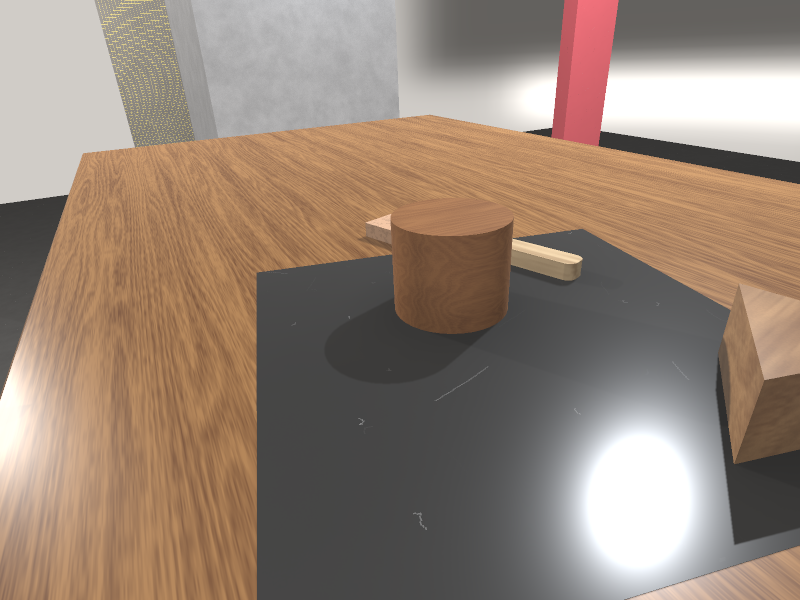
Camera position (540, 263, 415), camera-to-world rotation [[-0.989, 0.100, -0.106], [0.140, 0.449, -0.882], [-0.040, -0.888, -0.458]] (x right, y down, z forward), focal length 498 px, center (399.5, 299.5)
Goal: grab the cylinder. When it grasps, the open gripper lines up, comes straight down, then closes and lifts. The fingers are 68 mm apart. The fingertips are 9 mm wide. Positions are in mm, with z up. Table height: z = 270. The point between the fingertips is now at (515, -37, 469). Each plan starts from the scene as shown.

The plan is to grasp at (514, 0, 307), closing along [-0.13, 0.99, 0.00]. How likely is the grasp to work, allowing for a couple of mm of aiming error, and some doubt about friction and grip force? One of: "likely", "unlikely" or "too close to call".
unlikely

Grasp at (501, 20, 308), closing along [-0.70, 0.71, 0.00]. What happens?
It slips out as the fingers close.
